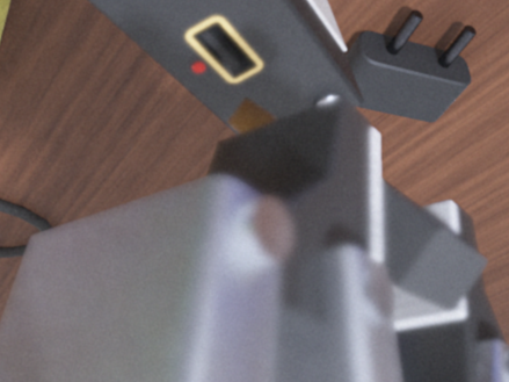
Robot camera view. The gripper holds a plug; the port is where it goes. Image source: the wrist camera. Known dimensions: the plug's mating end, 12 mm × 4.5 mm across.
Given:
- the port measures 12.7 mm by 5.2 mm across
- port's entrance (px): (226, 51)
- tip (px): (260, 125)
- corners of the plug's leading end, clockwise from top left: (244, 96), (291, 128), (274, 151), (226, 121)
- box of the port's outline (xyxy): [189, 19, 259, 79]
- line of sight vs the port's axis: 42 deg
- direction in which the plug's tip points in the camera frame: [-0.65, -0.43, 0.62]
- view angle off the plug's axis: 45 deg
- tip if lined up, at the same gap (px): (242, 126)
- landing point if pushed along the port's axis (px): (242, 50)
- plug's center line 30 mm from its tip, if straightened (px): (304, 308)

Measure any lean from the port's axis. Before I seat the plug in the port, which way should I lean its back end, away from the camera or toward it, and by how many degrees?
Away from the camera, by 11 degrees.

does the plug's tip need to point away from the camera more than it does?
no

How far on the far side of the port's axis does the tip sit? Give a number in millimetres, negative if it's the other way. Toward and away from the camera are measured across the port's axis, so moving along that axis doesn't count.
0.6

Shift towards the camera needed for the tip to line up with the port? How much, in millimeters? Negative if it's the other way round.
0.6

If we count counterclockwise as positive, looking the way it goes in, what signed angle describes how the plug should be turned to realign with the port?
-8°

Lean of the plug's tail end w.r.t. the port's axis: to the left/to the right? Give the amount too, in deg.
right, 26 deg
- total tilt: 28 deg
